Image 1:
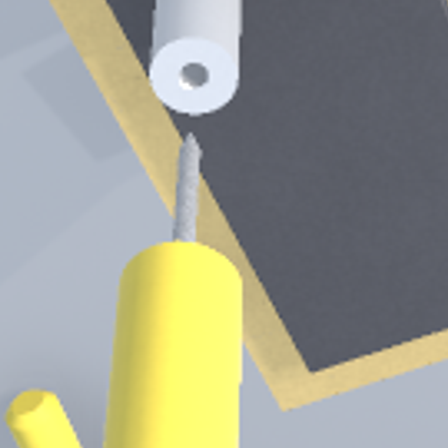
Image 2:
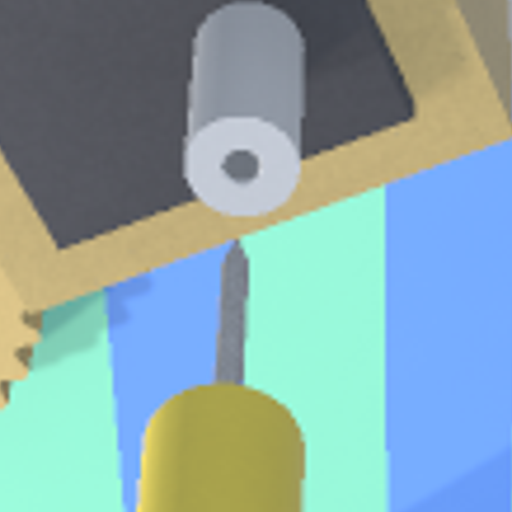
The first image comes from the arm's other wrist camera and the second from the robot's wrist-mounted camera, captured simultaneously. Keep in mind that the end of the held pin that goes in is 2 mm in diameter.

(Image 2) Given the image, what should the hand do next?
It's lined up and straight, so slide it straight in.
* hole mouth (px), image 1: (193, 76)
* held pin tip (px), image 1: (190, 133)
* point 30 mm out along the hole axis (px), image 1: (182, 265)
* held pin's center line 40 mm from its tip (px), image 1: (173, 410)
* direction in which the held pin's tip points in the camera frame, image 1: [0.00, -0.71, 0.70]
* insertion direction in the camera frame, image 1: [0.00, -0.71, 0.70]
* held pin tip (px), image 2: (237, 240)
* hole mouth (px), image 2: (242, 167)
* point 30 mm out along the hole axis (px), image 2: (226, 412)
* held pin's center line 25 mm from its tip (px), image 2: (223, 455)
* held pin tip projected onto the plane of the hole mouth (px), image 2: (241, 166)
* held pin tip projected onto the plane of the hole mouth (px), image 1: (194, 76)
